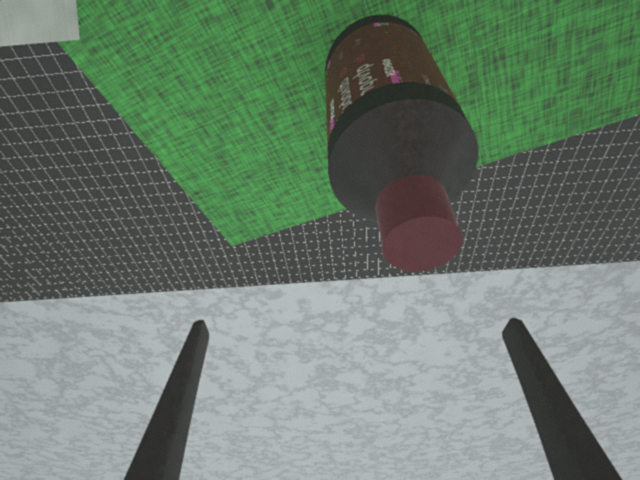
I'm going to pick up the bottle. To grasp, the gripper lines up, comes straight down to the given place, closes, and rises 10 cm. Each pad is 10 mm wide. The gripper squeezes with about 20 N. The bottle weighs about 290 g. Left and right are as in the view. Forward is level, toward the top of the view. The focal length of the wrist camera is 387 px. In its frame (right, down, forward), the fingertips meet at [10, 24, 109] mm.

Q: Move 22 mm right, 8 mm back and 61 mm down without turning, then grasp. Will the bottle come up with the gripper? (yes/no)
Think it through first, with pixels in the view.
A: Open fingertips: [296, 207] and [502, 206]
Their height above the table: 129 mm
Way in: clear.
The fingers overlap it by 25 mm from their tips.
Width at the pads: 28 mm
Once gripped, the pads press on it head-on.
Weight: about 290 g
Center of mass: [388, 119], 3 mm horizontally from the middle of where it's gripped
The pads can hold that.
Answer: yes

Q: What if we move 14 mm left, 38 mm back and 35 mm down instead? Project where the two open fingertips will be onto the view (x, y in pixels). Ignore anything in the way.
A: [208, 302] and [410, 301]

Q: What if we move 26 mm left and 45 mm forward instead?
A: [29, 205] and [451, 202]

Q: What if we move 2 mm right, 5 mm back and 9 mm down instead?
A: [222, 311] and [497, 309]

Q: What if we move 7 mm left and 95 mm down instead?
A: [234, 145] and [419, 144]
